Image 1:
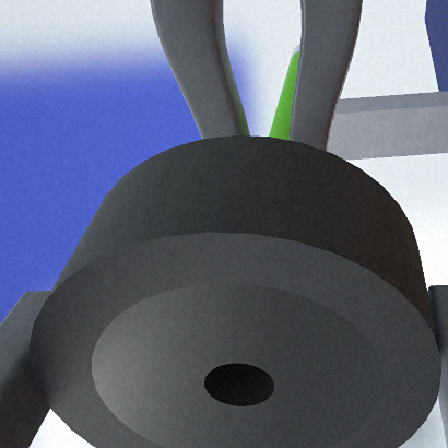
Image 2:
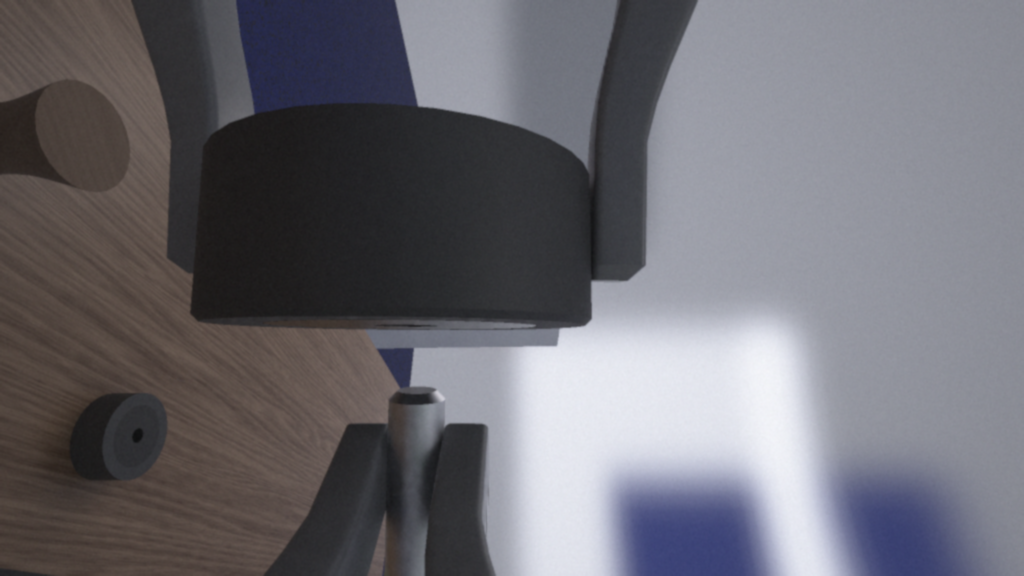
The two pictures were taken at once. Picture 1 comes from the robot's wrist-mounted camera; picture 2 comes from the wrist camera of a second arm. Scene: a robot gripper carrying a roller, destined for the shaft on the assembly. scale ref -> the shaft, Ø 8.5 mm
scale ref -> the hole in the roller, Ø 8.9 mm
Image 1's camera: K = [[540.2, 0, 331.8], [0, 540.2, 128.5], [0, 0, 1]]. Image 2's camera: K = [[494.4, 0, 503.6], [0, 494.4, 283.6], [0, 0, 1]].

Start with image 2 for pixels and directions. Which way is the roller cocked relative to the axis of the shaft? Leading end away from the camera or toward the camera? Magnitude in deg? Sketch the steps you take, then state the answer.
If it were straight, the roller would be seen about 86° from end-on
It's seen about 92° from end-on
Its back end leans 92 - 86 = 6° away from the camera, so its leading end points toward the camera
=> toward, 6 degrees
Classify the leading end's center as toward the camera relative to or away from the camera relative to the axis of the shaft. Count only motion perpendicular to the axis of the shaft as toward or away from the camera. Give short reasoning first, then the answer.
Image 2: leading end at [406, 325], shaft at [417, 390]
Image 1: leading end at [257, 270], shaft at [267, 261]
Let g be the gap along the axis, d the offset away from image 2's camera, and s the offset to the right in image 2
s ≈ -1.8 mm
In image 2 it looks 8.8 mm out along the axis: 0.98 g + 0.19 d = 8.8
In image 1 it looks 1.6 mm out along the axis: 0.64 g + 0.68 d + 0.36 s = 1.6
Solving: g = 10.2 mm, d = -6.3 mm
=> toward
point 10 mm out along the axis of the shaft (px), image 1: [259, 301]
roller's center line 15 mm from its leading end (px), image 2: [408, 220]
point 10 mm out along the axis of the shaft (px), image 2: [418, 324]
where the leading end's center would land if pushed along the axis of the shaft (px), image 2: [404, 399]
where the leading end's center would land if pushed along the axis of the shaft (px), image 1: [265, 231]
